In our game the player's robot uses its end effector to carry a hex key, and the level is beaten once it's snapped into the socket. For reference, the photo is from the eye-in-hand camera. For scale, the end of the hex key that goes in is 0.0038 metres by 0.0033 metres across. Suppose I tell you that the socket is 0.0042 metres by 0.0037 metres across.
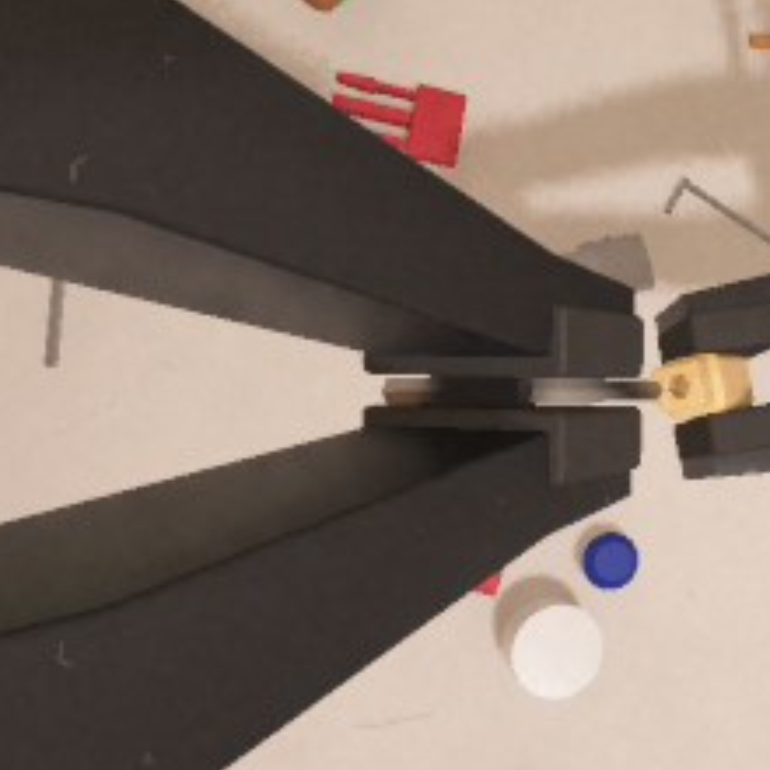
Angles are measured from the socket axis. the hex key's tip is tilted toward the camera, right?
no
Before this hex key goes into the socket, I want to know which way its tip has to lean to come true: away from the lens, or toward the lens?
Toward the lens
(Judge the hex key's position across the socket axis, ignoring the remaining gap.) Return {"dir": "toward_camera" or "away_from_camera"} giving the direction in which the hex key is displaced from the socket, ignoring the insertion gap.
{"dir": "away_from_camera"}
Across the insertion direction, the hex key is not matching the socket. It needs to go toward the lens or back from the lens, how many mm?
Toward the lens, 3 mm.
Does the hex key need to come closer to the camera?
Yes.
